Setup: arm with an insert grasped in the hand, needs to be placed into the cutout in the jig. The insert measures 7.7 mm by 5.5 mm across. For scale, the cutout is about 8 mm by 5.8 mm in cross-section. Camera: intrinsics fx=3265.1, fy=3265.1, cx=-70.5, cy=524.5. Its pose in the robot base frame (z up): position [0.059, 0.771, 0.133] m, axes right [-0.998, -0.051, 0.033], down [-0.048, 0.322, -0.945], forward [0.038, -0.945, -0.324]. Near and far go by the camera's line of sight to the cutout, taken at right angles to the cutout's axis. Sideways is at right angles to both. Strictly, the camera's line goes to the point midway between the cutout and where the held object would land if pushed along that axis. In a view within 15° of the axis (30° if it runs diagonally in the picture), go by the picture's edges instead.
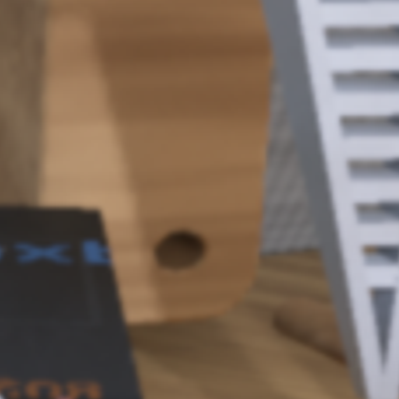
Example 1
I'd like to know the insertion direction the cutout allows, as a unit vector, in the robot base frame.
[0.41, -0.91, 0.00]

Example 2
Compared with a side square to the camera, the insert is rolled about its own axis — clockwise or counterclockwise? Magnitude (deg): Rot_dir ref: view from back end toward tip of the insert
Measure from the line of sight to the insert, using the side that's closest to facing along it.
25° counterclockwise

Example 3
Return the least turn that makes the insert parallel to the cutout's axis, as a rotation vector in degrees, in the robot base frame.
[0, 0, -4]

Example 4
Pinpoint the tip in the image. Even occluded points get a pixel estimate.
(294, 316)

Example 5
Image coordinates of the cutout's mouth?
(180, 252)

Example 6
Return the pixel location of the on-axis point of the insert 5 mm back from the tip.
(314, 325)

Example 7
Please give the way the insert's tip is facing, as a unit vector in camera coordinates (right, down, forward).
[-0.44, -0.31, 0.84]

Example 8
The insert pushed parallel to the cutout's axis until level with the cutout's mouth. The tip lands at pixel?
(180, 252)

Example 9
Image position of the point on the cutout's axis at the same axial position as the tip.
(295, 315)

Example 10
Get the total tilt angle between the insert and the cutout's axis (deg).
4
